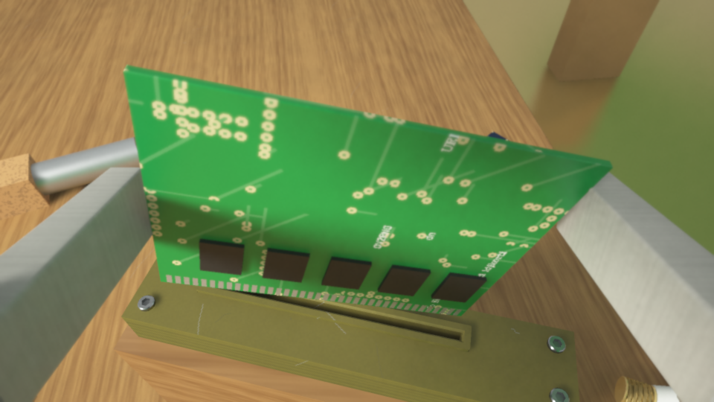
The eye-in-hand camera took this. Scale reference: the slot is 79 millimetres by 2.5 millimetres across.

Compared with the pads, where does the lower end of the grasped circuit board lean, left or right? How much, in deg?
Left, 14°
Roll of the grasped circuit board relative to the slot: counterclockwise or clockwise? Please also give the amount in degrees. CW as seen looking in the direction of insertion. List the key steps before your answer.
Across its lower end, its midline runs from (169, 279) to (454, 313)
Matched to the slot, that would run from (181, 250) to (455, 342)
So it's rolled about 13° counterclockwise
Final answer: Counterclockwise, 13°
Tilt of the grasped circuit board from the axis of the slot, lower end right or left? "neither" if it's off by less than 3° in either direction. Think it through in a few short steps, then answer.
Lower end at (320, 297)
50 mm back along its center line: (373, 171)
If it were straight, that would be at (305, 159)
The difference has a component of 66.1 px right
At about 5.72 px/mm, that's 66.1 / 5.72 = 11.6 mm
Its rear end leans asin(11.6 / 50) = 13° that way, so its lower end points left
Final answer: Left
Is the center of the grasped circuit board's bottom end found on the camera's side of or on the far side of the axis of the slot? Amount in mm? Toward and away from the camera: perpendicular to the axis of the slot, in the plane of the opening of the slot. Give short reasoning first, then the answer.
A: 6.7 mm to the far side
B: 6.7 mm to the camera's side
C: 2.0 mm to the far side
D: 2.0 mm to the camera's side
Lower end at (320, 297), slot at (330, 307)
Gap along the axis ≈ 19.2 mm
Pushed straight in, it lands at (323, 329)
Its miss has a component of 21.1 px towards the camera
Scale that way ≈ 3.14 px/mm
Offset = 21.1 / 3.14 = 6.7 mm
Final answer: B
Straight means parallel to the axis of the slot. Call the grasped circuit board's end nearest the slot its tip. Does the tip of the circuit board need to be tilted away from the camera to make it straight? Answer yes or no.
no
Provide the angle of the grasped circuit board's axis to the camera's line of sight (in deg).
28°
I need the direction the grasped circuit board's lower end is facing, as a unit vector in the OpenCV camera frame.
[-0.25, 0.60, 0.76]
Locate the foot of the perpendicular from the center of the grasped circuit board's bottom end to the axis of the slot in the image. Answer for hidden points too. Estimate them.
(327, 274)
